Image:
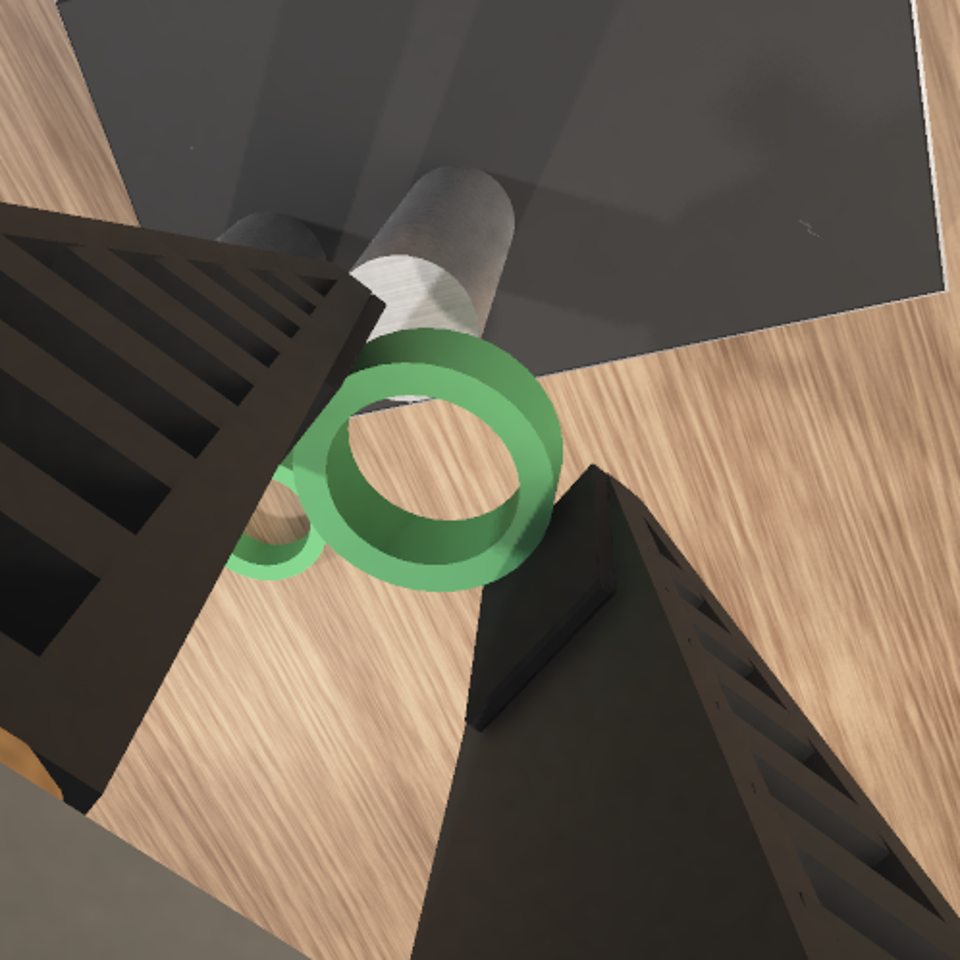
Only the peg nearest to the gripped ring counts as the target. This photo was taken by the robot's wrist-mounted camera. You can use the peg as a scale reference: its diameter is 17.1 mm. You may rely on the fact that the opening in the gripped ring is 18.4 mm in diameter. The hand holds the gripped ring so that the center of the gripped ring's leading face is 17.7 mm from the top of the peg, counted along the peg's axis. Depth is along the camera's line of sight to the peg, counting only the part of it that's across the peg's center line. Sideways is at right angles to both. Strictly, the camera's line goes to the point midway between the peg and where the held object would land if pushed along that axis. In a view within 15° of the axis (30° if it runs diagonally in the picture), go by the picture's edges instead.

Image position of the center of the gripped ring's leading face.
(438, 442)

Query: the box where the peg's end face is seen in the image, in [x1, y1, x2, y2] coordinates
[327, 255, 478, 401]

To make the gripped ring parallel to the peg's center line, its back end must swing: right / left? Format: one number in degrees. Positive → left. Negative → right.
-1

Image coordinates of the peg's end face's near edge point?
(430, 262)

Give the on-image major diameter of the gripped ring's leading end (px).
251 px

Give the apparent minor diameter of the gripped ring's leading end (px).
213 px

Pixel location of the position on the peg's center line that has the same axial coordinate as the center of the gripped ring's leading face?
(373, 388)

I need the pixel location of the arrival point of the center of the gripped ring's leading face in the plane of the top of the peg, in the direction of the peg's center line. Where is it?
(460, 378)

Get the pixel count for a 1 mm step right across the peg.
9.0

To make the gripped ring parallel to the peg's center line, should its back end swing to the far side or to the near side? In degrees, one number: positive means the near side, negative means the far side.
+6

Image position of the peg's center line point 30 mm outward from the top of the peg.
(347, 439)

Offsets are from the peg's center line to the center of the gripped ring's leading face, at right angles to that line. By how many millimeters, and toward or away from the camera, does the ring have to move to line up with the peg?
3 mm toward the camera.

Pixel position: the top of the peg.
(402, 330)

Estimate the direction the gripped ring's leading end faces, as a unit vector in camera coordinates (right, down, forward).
[0.16, -0.48, 0.86]

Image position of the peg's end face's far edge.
(376, 395)

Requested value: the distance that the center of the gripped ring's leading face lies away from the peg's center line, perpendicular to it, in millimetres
8 mm
